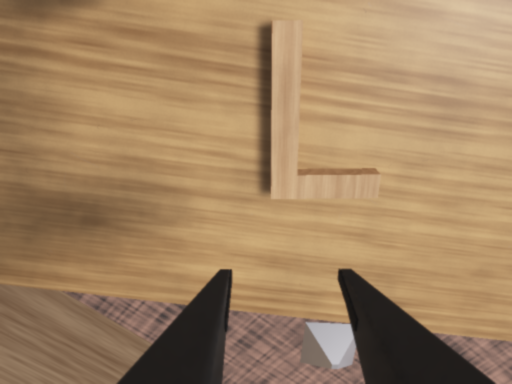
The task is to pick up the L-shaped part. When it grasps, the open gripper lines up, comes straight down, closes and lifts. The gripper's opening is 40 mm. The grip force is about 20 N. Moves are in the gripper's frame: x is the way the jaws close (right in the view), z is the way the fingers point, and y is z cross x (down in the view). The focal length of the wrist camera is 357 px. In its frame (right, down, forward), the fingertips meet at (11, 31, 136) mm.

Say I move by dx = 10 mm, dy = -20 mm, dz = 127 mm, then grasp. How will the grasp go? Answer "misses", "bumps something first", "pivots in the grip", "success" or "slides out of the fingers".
success
